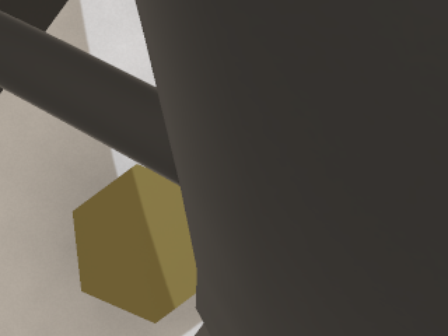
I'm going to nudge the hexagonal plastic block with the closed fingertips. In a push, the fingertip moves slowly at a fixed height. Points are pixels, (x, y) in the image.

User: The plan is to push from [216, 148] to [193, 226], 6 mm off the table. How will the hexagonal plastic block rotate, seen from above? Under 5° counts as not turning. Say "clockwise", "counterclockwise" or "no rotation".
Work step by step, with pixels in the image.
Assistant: In the image, it goes mostly down.
The center of mass is at [145, 244].
The push's line passes right of the center of mass.
Pushing down, right of the center of mass, turns it clockwise.
Answer: clockwise
